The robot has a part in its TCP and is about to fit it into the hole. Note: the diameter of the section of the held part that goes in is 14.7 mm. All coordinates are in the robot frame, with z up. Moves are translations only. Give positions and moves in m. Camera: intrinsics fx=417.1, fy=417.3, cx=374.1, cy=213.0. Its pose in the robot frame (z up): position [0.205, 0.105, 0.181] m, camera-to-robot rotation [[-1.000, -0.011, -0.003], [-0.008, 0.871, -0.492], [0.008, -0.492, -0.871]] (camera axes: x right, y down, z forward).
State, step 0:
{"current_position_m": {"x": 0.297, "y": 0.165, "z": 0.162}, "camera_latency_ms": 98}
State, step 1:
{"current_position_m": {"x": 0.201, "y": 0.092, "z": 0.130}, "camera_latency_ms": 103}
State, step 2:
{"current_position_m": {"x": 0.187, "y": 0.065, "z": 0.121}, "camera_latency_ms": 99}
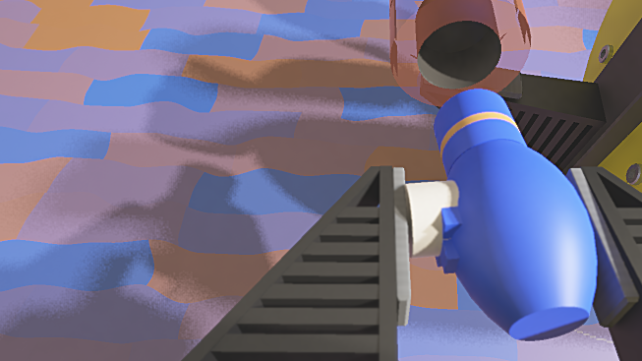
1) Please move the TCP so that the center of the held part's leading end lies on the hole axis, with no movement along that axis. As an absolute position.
{"x": 0.189, "y": 0.065, "z": 0.126}
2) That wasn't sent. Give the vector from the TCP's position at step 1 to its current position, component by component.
{"x": -0.014, "y": -0.027, "z": -0.009}
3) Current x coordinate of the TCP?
0.187 m
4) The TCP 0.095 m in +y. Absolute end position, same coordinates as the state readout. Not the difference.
{"x": 0.187, "y": 0.160, "z": 0.121}
